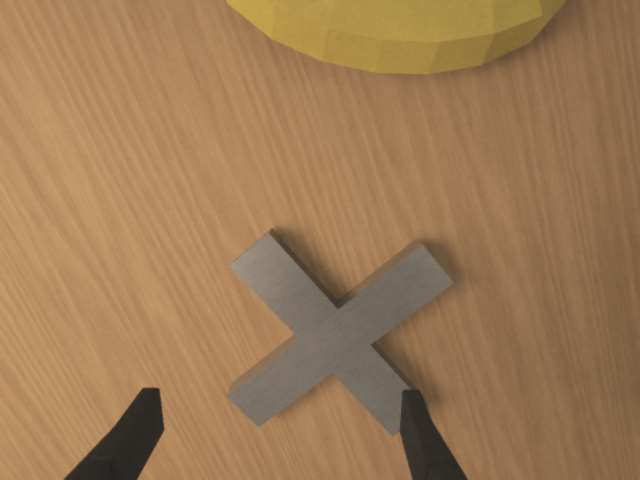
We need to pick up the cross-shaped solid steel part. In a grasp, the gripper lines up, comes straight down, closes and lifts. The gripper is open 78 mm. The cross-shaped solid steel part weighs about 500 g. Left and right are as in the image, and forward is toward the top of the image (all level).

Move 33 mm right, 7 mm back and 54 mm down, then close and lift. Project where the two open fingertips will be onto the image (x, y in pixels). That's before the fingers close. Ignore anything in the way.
(281, 344) and (447, 345)

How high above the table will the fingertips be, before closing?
20 mm

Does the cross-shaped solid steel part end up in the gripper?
No.
